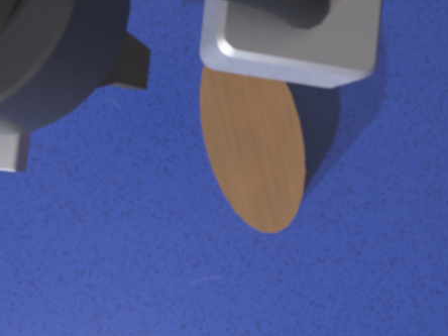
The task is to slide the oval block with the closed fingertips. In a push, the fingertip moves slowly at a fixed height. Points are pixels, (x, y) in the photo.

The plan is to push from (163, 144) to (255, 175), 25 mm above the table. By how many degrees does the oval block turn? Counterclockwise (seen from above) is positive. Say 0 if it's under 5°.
30
